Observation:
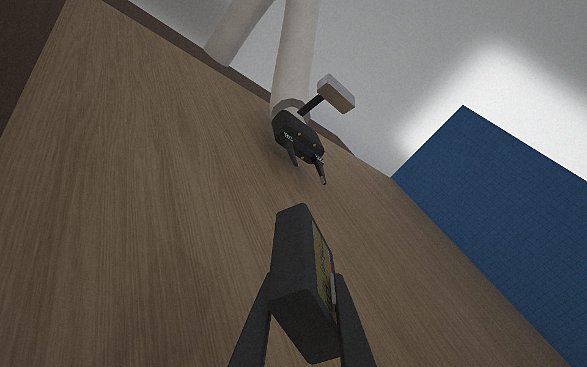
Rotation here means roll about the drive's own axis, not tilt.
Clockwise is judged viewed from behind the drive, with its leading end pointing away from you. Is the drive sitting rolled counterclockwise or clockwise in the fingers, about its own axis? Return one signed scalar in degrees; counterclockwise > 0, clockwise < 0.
25
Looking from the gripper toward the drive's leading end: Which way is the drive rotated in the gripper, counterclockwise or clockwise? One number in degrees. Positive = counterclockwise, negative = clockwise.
25
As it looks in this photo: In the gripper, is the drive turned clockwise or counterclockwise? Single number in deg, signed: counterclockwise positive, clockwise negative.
25
